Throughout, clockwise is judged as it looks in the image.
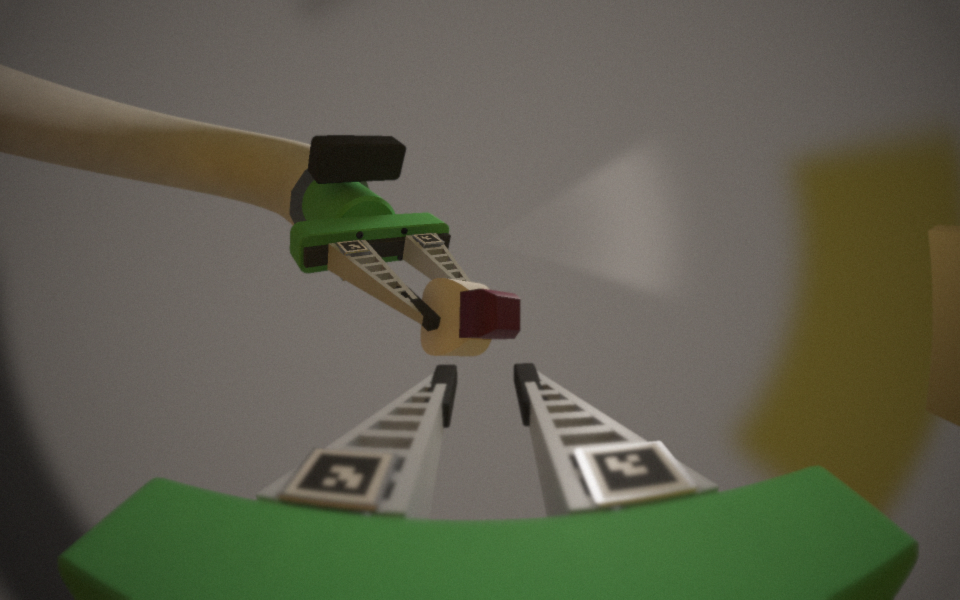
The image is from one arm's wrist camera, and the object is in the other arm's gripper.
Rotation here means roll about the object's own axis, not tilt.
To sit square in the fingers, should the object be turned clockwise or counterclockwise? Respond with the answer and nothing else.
Counterclockwise
